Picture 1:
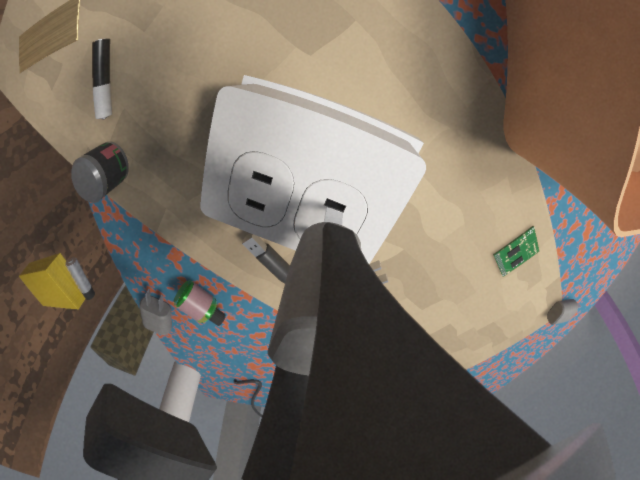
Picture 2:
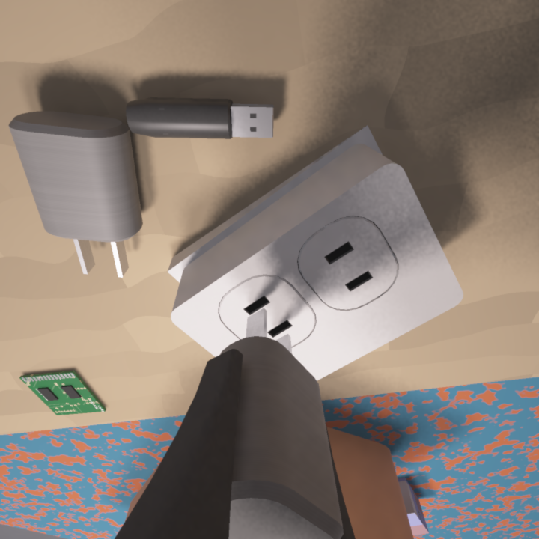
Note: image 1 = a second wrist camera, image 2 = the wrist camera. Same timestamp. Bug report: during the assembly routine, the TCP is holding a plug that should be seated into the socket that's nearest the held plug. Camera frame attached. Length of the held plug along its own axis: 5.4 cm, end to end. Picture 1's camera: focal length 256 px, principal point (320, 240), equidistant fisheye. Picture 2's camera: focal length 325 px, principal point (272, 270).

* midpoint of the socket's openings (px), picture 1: (329, 218)
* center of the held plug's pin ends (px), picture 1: (328, 224)
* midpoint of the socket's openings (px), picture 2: (268, 317)
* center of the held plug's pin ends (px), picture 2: (269, 326)
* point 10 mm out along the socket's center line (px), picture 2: (271, 339)
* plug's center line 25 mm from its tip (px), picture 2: (270, 394)
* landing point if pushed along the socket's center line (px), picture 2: (268, 317)
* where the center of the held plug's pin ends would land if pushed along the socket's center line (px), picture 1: (329, 218)
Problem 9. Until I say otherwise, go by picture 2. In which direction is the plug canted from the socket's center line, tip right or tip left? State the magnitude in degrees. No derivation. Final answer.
4° right
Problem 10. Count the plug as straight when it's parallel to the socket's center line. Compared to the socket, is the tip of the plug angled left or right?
Right.
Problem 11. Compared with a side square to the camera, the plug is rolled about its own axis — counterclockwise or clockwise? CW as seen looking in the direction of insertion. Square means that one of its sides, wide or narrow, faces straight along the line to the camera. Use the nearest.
counterclockwise
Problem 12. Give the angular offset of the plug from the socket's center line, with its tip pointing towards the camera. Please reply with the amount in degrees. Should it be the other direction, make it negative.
-1
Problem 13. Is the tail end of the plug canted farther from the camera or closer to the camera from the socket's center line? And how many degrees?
1° closer
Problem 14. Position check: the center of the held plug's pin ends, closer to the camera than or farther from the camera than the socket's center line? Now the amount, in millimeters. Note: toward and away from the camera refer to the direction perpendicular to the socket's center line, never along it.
0.0 mm
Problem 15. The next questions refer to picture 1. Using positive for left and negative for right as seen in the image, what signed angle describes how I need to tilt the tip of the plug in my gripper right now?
-2°
